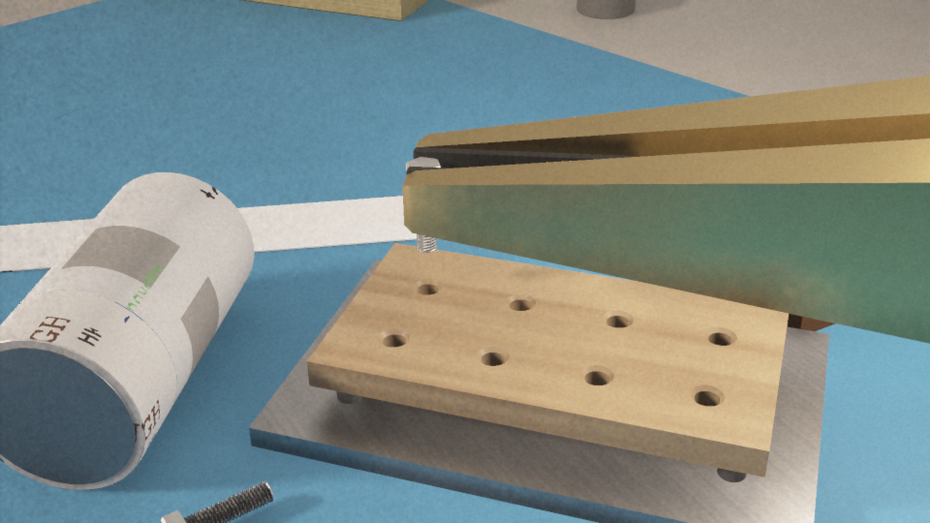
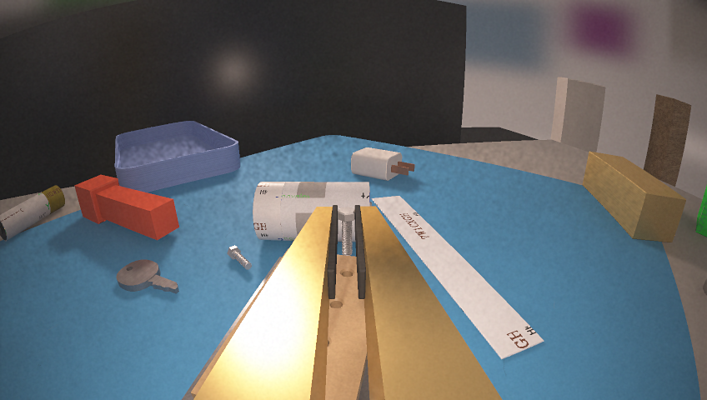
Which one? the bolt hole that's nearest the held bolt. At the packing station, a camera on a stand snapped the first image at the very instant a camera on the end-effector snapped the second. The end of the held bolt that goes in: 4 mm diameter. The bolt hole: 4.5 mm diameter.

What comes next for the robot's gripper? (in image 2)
It's lined up and straight, so slide it straight in.
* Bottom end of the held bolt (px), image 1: [426, 248]
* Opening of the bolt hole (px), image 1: [427, 286]
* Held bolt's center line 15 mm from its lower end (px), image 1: [424, 181]
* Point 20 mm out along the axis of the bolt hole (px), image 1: [424, 200]
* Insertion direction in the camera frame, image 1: [0.01, 0.85, 0.52]
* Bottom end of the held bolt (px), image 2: [347, 253]
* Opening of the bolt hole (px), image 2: [347, 272]
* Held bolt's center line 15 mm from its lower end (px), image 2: [346, 219]
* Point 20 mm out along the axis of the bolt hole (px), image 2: [347, 229]
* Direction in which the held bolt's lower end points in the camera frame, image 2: [0.01, 0.92, 0.38]
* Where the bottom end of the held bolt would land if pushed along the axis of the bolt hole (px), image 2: [347, 272]
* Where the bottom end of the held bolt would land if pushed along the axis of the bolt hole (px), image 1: [428, 286]
